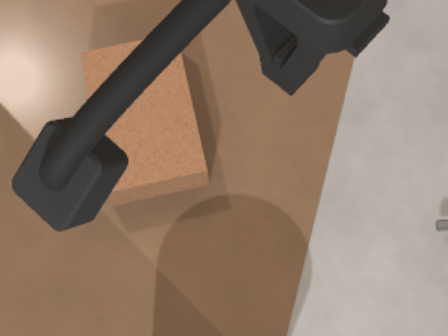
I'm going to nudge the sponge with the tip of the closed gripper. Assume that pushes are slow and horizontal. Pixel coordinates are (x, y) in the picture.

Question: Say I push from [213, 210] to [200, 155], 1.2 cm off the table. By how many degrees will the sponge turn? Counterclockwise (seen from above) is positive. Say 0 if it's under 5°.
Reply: 17
